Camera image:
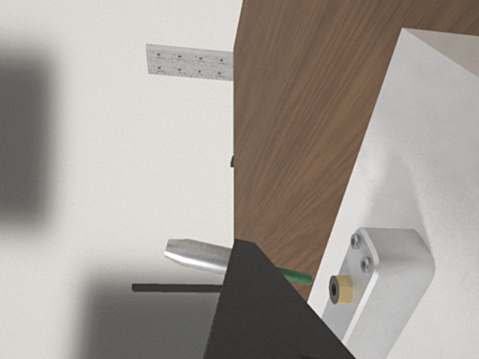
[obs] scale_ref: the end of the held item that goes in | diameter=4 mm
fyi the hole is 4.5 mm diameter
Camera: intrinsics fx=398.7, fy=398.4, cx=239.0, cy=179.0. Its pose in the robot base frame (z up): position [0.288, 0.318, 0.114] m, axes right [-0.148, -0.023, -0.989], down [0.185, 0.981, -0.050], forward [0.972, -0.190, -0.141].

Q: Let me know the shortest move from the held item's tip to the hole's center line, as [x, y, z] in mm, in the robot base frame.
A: [-5.1, 2.9, 0.0]
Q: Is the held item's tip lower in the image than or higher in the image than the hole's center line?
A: higher
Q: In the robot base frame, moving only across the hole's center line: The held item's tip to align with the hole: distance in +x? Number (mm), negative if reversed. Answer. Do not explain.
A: -5
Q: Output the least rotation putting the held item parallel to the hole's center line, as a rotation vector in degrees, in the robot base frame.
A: [-11, -2, 0]
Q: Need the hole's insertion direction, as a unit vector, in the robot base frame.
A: [0.00, 0.00, -1.00]
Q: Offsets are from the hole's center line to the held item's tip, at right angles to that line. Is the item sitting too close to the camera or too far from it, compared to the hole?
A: Too far
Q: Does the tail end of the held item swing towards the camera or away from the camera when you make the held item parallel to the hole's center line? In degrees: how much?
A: towards, 1°
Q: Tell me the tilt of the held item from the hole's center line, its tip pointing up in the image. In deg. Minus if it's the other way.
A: -11
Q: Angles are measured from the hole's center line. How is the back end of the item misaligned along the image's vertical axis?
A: Tilted up
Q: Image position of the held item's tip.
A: (311, 280)
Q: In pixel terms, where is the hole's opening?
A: (333, 289)
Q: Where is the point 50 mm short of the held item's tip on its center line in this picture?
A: (178, 250)
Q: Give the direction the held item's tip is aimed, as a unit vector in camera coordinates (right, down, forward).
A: [0.97, 0.23, 0.08]
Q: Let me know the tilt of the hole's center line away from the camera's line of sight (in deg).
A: 69°
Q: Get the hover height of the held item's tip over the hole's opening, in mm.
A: 7 mm
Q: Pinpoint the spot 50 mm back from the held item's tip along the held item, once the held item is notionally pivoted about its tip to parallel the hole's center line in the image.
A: (174, 277)
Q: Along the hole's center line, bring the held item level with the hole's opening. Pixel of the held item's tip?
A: (328, 280)
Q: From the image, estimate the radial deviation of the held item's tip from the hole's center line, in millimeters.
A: 6 mm
